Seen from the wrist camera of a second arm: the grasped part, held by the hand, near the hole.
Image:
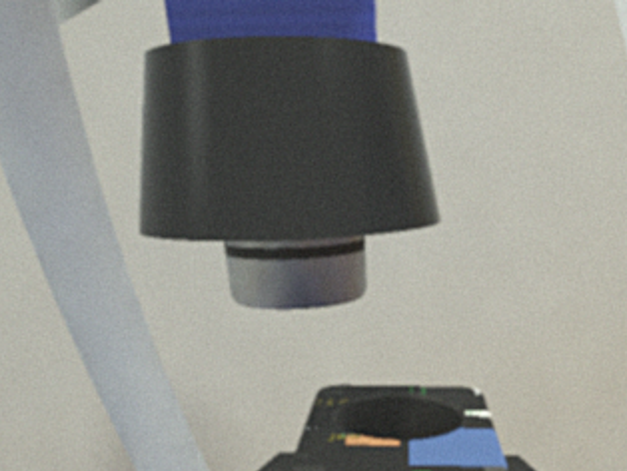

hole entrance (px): (399, 414)
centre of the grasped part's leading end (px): (300, 296)
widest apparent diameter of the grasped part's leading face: 129 px
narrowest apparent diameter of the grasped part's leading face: 24 px
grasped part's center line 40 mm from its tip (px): (277, 42)
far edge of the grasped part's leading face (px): (304, 285)
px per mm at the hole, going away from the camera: 1.8
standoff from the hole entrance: 23.1 mm
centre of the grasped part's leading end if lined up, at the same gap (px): (401, 298)
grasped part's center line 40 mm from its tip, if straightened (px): (287, 42)
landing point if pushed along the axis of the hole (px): (306, 412)
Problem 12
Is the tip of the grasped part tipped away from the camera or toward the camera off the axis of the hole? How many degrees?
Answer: toward, 0.3°
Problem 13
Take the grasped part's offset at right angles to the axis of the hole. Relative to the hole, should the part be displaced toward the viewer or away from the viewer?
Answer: Toward the viewer
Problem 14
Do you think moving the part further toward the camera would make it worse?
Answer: No
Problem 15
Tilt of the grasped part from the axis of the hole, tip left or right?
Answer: right
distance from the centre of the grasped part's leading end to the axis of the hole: 18.9 mm
